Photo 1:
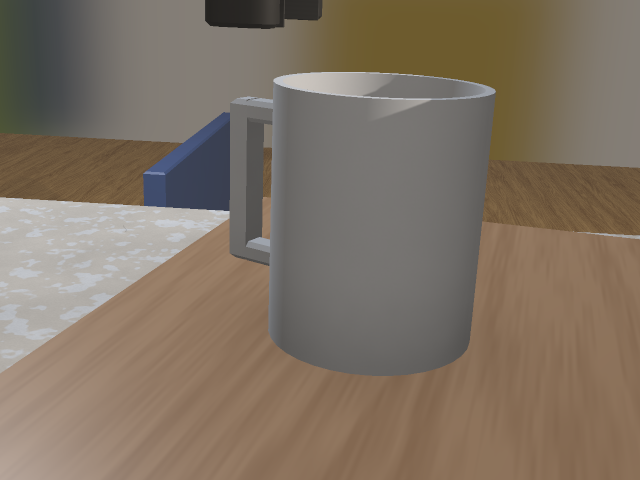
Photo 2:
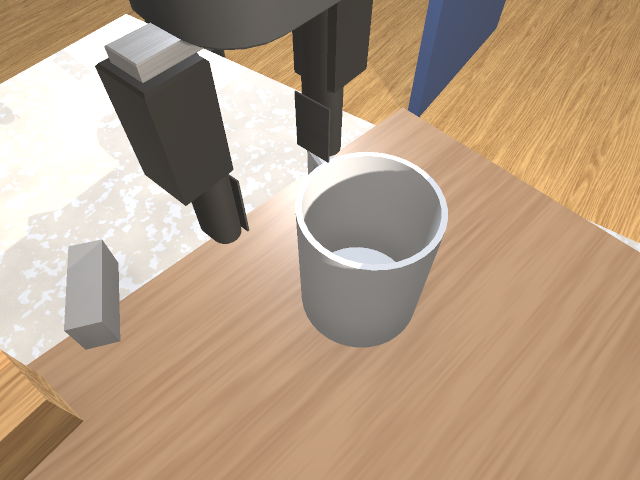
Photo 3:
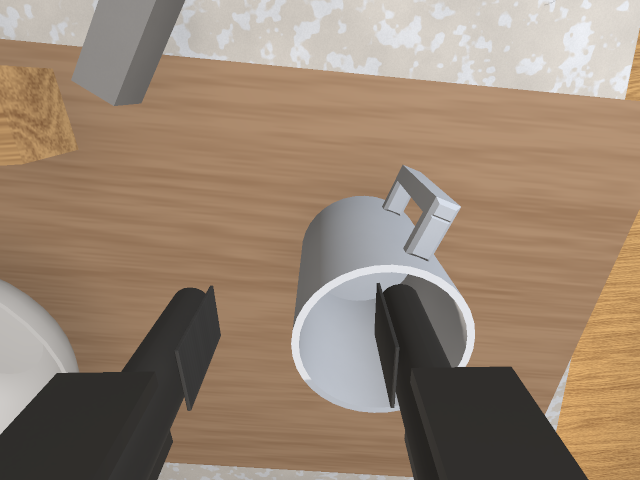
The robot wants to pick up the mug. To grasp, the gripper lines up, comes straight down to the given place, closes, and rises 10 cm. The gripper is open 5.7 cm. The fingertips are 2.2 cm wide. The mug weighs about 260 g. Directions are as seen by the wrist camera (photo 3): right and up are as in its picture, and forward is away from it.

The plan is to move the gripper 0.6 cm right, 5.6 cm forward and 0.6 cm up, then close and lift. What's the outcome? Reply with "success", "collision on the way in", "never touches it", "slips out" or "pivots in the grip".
success

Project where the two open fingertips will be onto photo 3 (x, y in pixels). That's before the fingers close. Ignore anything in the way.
[259, 278] and [370, 276]

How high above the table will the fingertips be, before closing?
7.0 cm

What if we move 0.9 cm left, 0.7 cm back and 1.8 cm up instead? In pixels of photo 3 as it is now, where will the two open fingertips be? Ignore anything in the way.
[185, 262] and [352, 260]

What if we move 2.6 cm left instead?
[144, 311] and [302, 308]

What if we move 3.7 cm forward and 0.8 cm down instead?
[240, 312] and [362, 311]

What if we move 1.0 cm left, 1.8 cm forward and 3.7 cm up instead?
[206, 212] and [344, 209]

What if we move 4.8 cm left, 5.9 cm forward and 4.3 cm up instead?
[158, 207] and [266, 205]

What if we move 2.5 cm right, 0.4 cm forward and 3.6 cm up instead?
[288, 211] and [441, 208]
